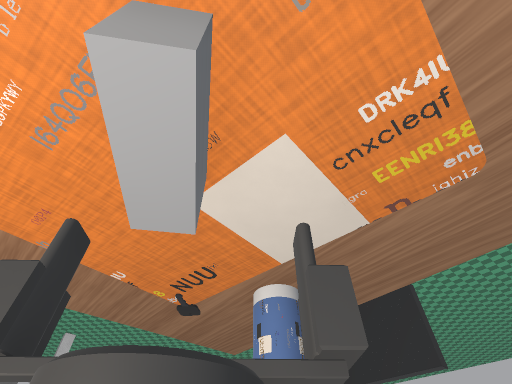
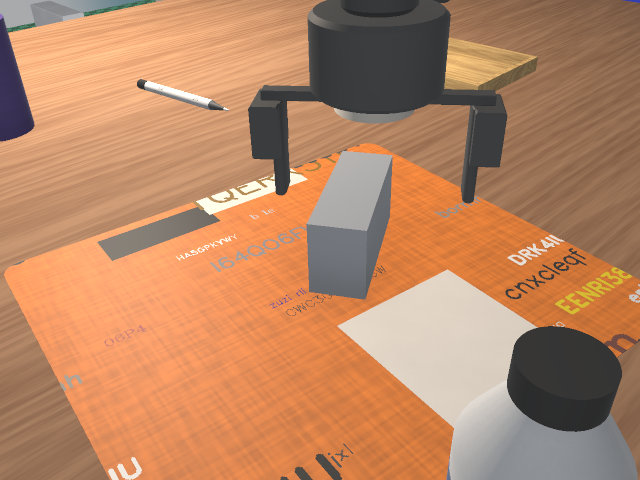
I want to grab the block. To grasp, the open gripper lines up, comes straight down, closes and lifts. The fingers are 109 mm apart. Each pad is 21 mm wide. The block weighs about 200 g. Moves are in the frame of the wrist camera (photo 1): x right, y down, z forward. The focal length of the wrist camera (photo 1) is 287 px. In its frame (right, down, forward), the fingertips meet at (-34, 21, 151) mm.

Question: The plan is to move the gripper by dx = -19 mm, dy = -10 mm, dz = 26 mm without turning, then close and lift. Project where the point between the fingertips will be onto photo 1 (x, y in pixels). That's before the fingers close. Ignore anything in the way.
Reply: (168, 210)

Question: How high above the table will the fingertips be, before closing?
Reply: 45 mm

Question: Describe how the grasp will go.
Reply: It's held firmly, and lifts cleanly.
